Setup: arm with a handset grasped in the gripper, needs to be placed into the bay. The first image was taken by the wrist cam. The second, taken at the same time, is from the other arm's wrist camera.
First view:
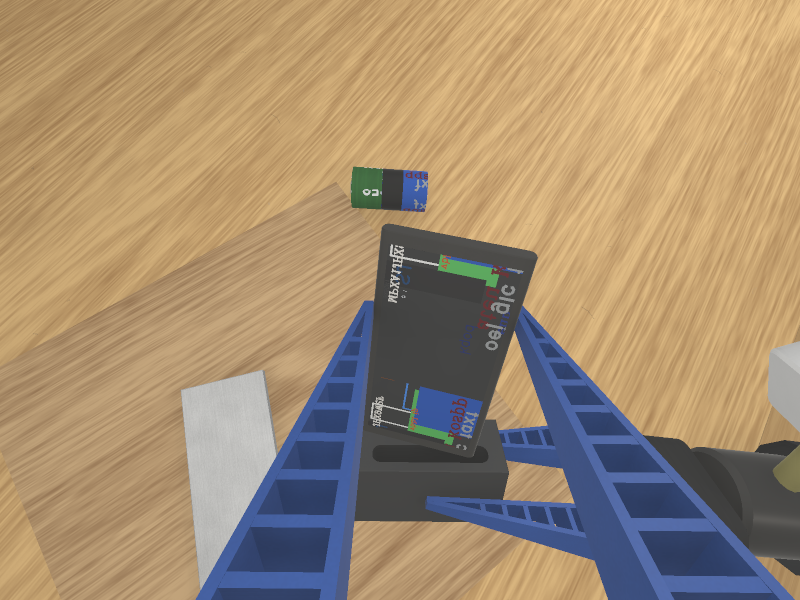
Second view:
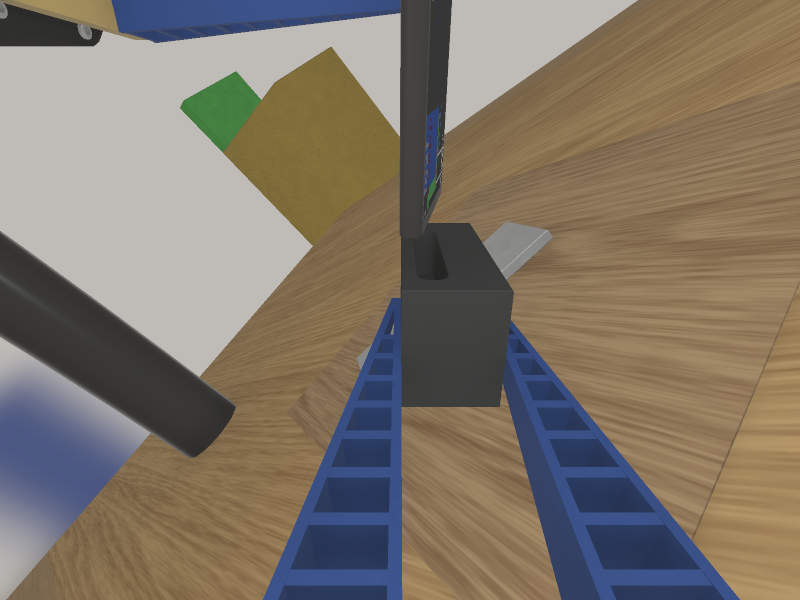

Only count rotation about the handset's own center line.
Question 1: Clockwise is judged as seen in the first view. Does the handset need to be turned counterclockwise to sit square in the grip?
Yes

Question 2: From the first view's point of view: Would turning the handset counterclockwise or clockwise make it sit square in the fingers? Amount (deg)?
Counterclockwise, 12°

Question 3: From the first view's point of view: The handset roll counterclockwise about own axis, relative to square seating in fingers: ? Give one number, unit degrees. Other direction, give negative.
-12

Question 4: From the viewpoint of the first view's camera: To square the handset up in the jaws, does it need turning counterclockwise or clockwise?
Counterclockwise
